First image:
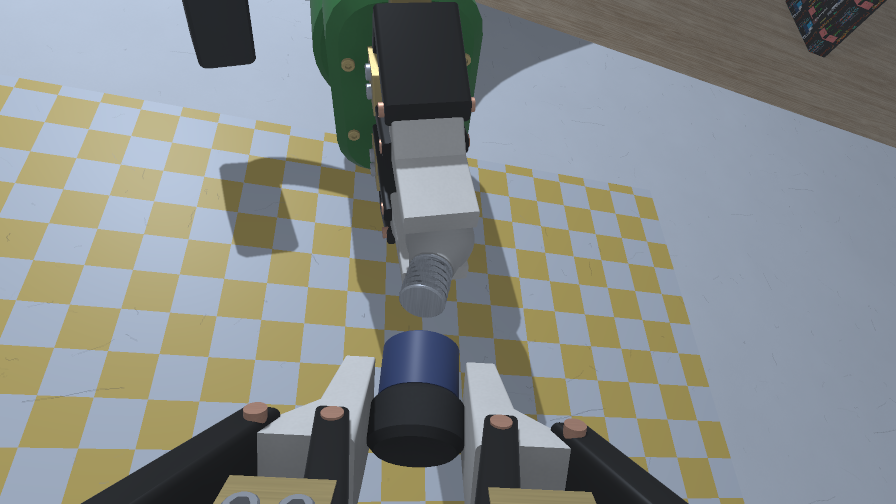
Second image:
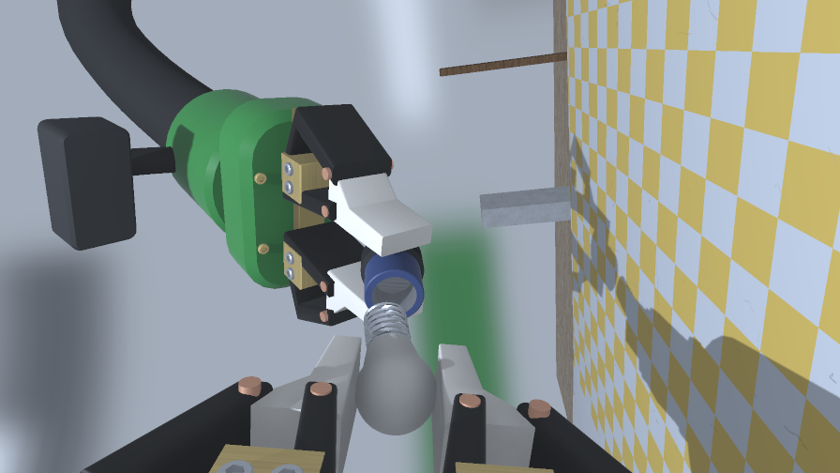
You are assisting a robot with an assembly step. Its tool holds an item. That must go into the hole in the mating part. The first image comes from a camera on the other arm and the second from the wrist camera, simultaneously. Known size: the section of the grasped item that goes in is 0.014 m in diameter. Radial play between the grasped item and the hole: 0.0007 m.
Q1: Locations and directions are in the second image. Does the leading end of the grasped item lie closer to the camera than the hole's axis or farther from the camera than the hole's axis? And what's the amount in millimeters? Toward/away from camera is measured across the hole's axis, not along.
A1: 1.3 mm closer
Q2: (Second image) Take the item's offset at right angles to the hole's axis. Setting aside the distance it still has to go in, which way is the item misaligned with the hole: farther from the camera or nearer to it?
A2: Nearer
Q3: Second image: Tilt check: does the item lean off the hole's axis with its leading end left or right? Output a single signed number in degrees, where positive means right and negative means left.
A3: -4
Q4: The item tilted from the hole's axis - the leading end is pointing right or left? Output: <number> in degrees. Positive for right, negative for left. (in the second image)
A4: -4
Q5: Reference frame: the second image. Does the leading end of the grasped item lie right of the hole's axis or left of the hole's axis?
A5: left
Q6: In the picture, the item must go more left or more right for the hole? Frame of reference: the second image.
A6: More right
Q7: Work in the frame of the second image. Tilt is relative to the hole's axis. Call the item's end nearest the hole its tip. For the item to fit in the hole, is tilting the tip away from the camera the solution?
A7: Yes
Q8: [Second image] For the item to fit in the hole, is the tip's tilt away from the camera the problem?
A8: No
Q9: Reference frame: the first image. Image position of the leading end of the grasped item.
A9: [421, 302]
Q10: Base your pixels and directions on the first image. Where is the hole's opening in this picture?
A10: [421, 350]
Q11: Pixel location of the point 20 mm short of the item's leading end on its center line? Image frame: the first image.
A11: [434, 256]
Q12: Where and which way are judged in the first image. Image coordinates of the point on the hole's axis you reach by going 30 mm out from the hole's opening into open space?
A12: [426, 266]
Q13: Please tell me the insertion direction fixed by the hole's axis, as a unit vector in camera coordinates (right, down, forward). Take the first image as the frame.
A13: [-0.02, 0.75, -0.66]
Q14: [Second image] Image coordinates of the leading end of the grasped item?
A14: [384, 316]
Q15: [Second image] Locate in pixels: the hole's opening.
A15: [394, 296]
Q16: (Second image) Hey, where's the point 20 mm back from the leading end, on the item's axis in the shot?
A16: [392, 366]
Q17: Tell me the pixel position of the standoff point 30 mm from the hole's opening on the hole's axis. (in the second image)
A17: [398, 353]
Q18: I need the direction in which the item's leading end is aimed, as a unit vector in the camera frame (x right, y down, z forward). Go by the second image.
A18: [-0.17, -0.58, 0.79]
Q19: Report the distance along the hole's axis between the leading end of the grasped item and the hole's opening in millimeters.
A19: 13.2 mm
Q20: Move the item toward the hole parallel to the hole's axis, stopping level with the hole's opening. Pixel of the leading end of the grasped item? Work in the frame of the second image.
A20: [383, 293]
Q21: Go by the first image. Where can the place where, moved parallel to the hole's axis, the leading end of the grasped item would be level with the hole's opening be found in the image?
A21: [418, 342]
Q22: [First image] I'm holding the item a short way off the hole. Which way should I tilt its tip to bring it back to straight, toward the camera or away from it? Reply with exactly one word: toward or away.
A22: away
